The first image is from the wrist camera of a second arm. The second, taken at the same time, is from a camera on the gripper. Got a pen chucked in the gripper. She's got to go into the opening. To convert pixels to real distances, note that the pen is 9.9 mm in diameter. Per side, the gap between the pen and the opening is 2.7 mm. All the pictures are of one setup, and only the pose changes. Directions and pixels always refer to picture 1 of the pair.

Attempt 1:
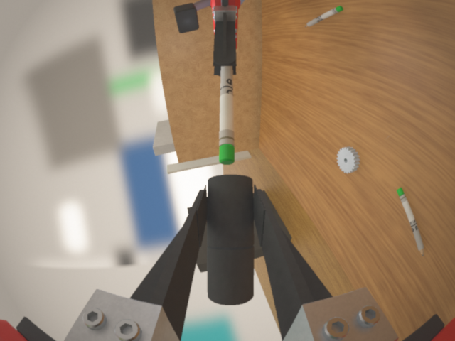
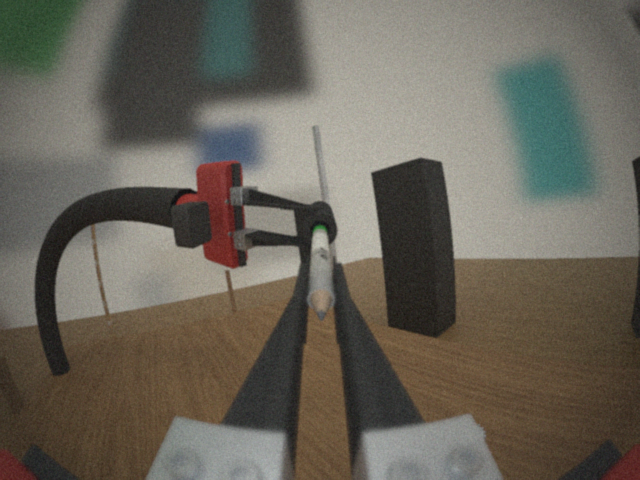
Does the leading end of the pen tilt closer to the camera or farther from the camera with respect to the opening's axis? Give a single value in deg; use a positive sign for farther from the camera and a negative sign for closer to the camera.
0.0
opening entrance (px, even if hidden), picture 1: x=230, y=180
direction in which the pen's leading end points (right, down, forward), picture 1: [0.00, 0.96, -0.28]
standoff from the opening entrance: 11.0 mm

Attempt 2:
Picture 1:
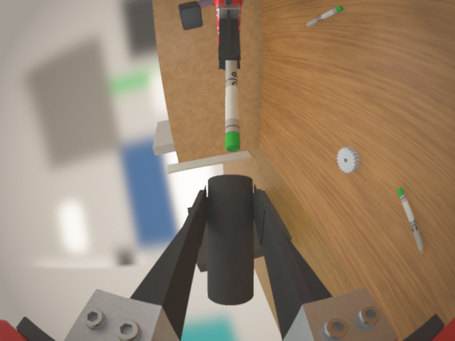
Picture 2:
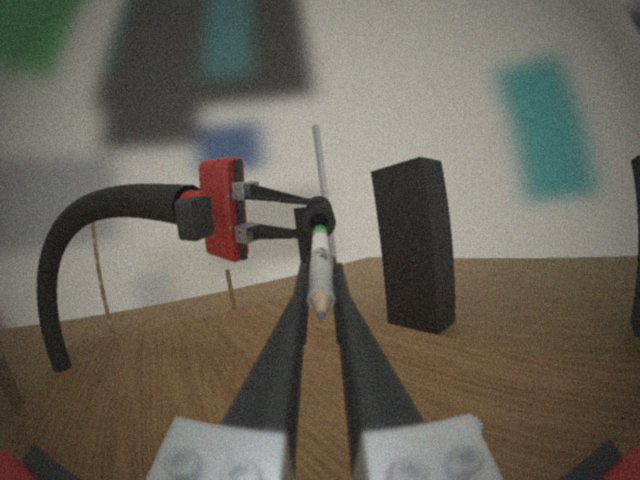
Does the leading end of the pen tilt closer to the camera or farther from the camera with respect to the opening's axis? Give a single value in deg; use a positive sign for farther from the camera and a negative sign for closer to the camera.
0.0
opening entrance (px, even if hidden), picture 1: x=230, y=180
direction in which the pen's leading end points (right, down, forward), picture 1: [0.00, 0.96, -0.28]
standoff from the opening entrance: 20.2 mm

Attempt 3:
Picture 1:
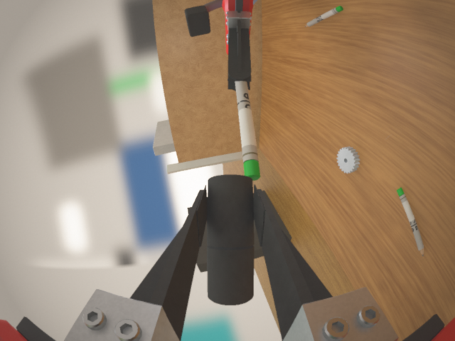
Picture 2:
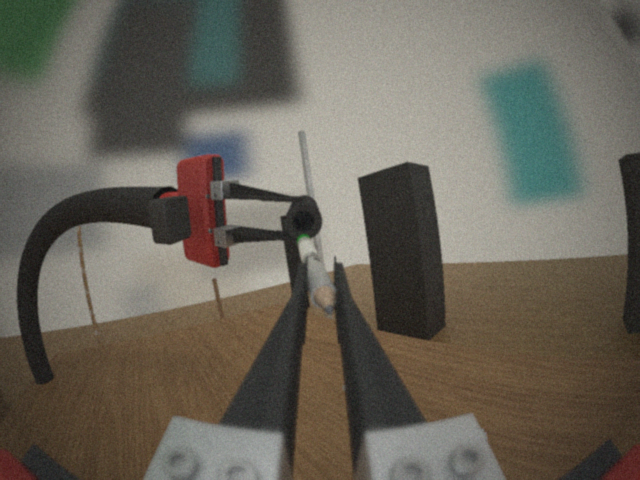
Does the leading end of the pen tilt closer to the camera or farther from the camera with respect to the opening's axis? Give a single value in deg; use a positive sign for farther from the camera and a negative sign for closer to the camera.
-4.5
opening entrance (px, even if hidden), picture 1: x=230, y=180
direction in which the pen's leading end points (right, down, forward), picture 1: [0.05, 0.93, -0.36]
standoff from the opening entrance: 0.5 mm

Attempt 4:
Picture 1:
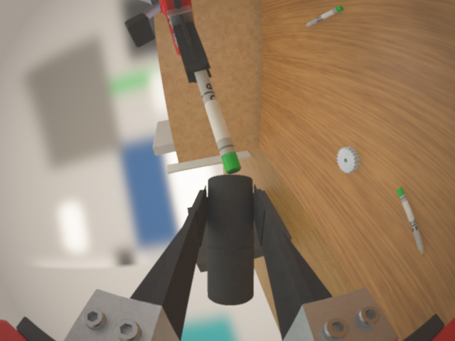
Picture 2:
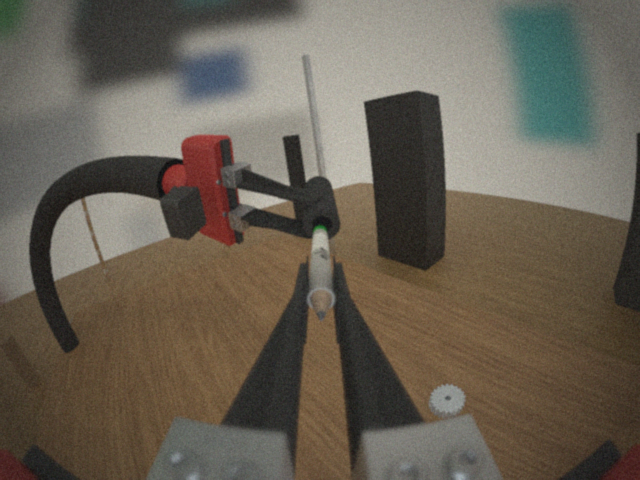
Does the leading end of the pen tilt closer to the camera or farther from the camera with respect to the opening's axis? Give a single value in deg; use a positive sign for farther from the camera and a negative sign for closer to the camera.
2.7
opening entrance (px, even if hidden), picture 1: x=230, y=180
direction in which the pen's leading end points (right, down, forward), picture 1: [0.30, 0.93, -0.24]
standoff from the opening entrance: 4.7 mm
